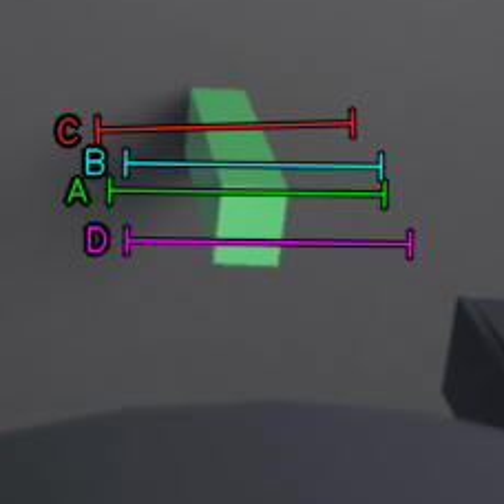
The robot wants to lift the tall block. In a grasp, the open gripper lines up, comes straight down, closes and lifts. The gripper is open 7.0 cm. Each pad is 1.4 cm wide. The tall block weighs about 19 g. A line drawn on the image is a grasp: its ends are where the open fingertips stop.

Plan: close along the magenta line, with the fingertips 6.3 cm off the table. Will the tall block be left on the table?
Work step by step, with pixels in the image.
Open fingertips: [126, 240] and [409, 244]
Way in: clear.
Between the pads: nothing. They close 0.3 cm short of it.
Answer: Yes.
